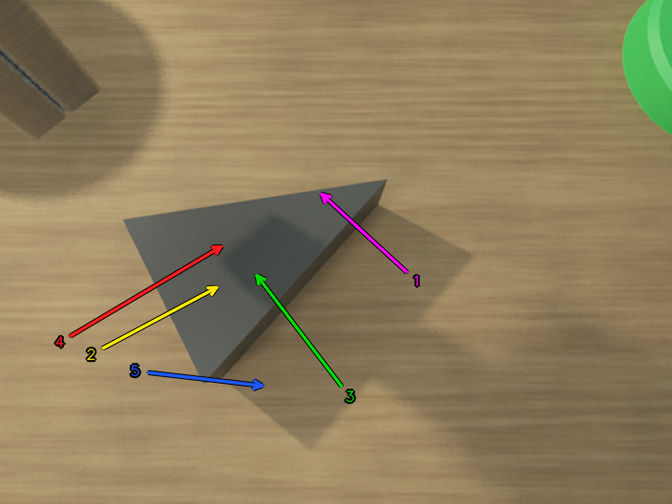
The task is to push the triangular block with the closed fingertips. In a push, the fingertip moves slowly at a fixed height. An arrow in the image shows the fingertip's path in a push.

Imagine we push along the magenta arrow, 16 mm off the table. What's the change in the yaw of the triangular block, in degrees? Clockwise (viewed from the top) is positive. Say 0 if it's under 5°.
-26
